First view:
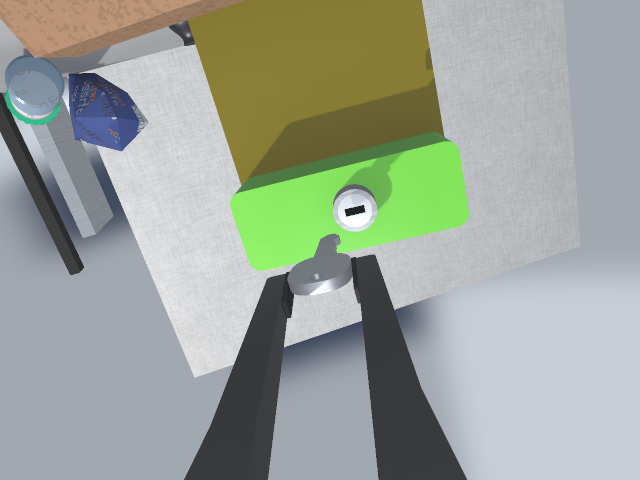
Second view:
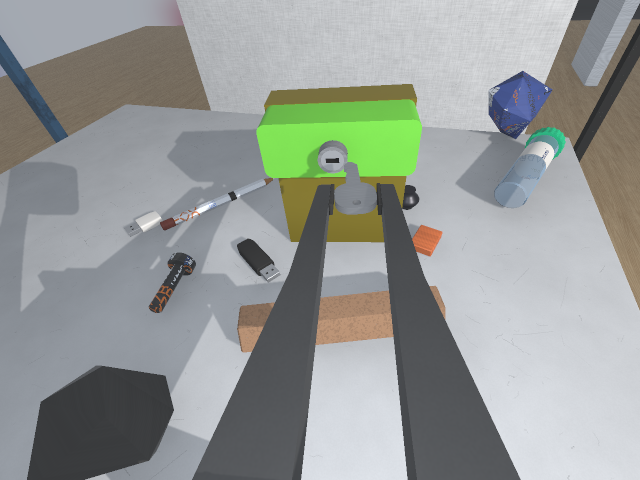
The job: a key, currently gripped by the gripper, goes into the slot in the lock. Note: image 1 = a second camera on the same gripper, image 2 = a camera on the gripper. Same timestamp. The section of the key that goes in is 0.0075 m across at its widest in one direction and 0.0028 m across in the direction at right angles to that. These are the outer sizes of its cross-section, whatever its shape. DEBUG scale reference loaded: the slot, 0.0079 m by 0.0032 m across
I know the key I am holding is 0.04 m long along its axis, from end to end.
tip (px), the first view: [332, 237]
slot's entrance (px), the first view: [355, 210]
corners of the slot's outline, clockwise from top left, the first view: [344, 209], [363, 204], [365, 212], [346, 216]
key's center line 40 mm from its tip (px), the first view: [316, 287]
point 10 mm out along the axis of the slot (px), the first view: [355, 218]
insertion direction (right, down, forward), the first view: [0.04, -0.35, 0.94]
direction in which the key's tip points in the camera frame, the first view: [0.14, -0.38, 0.91]
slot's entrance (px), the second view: [332, 160]
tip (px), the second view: [349, 164]
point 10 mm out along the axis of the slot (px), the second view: [331, 170]
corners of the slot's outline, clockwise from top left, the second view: [325, 158], [339, 158], [339, 162], [325, 163]
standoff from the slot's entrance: 0.012 m
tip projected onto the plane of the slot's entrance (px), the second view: [349, 153]
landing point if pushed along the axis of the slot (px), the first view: [332, 227]
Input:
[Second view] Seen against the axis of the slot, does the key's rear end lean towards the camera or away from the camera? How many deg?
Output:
towards, 1°
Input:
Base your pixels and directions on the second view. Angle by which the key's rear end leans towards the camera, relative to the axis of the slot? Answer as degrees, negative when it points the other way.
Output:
1
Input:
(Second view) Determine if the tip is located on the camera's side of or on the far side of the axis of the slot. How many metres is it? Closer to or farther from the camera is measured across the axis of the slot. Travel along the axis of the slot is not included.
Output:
camera's side, 0.005 m
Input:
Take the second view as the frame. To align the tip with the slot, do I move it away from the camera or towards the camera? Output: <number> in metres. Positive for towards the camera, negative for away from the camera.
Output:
-0.005
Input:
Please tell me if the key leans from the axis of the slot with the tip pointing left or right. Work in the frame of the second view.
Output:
left
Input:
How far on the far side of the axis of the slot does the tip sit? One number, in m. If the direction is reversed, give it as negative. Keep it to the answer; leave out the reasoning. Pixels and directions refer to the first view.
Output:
0.007
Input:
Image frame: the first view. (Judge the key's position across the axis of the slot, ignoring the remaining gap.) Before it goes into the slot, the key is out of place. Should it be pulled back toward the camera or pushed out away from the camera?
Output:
Pulled back
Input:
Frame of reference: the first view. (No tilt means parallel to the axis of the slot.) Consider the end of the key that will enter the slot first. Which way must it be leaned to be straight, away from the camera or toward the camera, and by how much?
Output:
Away from the camera, 2°
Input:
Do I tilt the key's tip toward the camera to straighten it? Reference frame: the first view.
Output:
No.
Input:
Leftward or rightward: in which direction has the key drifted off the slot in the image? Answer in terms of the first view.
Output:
Leftward
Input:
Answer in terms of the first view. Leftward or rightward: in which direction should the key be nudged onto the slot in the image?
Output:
Rightward
